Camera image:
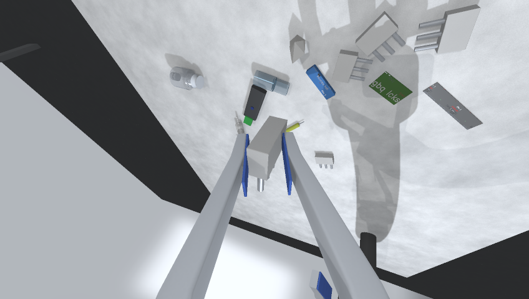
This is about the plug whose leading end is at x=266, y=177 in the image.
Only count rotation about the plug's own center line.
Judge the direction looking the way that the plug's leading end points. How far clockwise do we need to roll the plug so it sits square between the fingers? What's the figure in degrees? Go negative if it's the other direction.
-22.3

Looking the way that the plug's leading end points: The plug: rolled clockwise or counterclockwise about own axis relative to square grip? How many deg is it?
clockwise, 22.3°

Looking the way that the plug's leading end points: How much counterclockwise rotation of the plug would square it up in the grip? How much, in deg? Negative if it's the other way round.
22.3

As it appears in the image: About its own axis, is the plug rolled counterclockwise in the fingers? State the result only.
no
